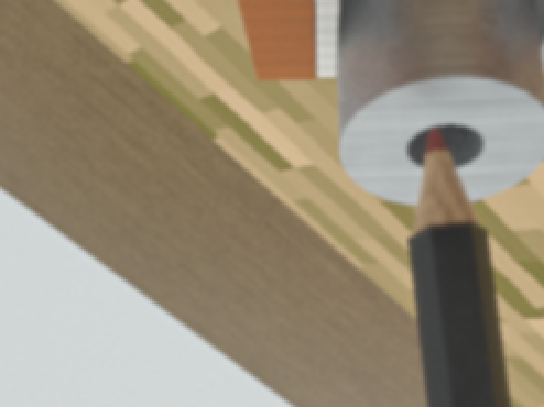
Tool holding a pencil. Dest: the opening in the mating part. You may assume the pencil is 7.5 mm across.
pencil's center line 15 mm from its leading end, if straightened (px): x=444, y=268
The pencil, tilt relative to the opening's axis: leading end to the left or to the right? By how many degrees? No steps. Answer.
3° left
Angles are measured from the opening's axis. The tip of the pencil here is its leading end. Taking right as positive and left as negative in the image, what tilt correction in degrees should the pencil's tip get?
3°
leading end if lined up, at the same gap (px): x=446, y=167
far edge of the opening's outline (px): x=446, y=170
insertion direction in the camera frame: [-0.02, -0.91, 0.41]
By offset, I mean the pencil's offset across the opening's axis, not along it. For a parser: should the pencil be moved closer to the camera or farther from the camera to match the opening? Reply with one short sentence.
It should be moved farther from the camera.
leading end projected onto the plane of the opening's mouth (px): x=432, y=109
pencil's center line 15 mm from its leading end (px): x=453, y=282
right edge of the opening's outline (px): x=484, y=143
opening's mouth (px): x=445, y=147
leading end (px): x=434, y=129
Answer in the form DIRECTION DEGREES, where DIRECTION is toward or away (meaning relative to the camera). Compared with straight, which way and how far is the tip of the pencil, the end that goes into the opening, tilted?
toward 13
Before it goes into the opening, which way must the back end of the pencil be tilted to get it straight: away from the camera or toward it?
The back end must be tilted 13° toward the camera.
